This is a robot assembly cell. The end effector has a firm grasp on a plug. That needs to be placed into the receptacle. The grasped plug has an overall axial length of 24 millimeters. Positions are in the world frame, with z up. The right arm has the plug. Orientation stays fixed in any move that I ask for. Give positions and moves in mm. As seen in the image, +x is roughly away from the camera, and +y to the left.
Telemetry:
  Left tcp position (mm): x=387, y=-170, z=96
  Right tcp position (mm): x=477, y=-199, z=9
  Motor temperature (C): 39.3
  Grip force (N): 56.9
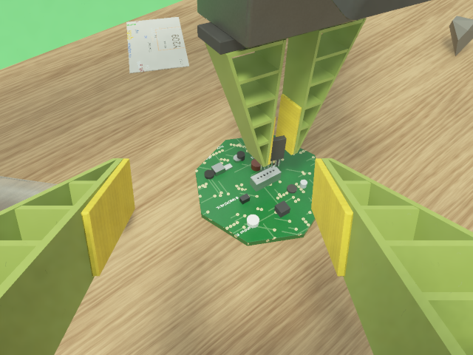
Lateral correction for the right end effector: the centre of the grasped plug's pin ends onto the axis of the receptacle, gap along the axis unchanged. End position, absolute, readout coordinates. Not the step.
x=478, y=-197, z=9
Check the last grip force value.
56.9 N
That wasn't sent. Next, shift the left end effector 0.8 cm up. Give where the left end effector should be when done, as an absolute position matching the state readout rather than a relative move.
x=387, y=-170, z=104
